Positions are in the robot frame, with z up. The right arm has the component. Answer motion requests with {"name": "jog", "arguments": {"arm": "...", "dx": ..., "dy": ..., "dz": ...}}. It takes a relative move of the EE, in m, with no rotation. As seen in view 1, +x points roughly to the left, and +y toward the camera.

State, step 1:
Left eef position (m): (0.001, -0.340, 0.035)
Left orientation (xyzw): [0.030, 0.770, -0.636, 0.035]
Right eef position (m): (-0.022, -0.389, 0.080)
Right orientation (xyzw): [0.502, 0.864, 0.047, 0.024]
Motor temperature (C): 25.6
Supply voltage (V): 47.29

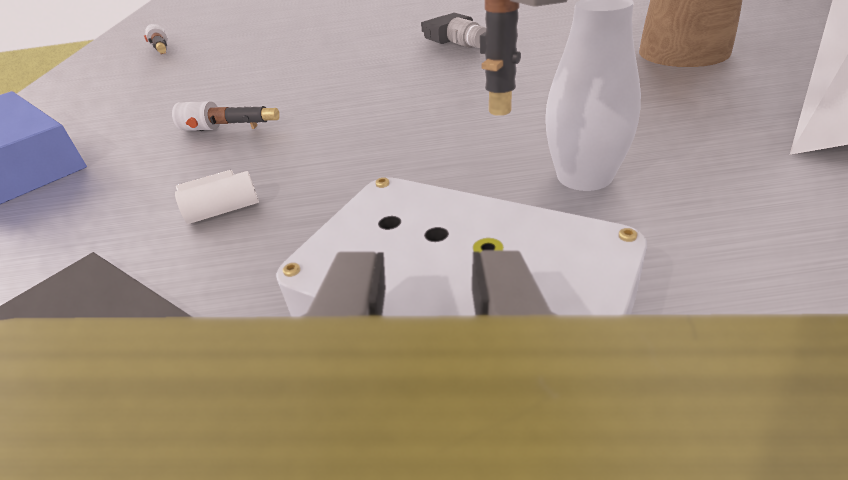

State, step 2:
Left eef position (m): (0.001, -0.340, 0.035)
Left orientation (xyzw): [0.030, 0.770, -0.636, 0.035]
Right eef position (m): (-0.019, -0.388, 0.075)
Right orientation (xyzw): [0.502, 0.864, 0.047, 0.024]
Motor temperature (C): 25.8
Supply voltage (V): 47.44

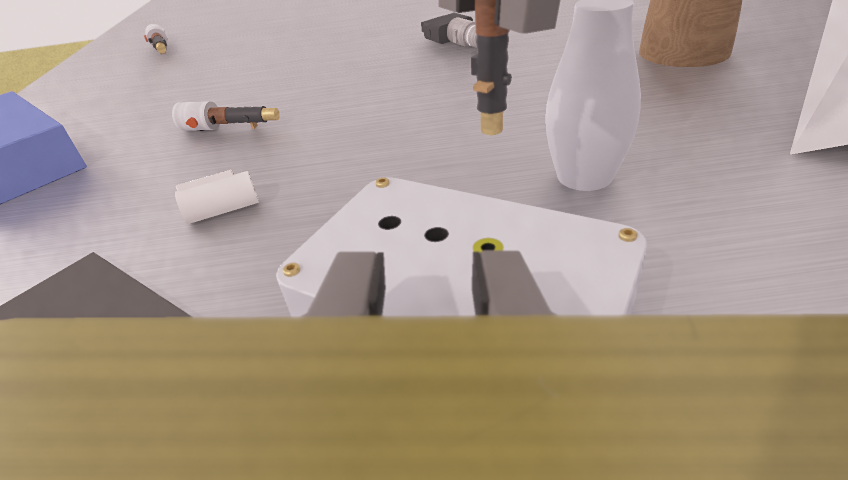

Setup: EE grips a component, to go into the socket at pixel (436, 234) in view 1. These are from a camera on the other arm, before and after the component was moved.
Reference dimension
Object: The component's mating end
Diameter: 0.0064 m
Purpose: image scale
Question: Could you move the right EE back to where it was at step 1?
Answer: {"name": "jog", "arguments": {"arm": "right", "dx": -0.003, "dy": -0.001, "dz": 0.005}}
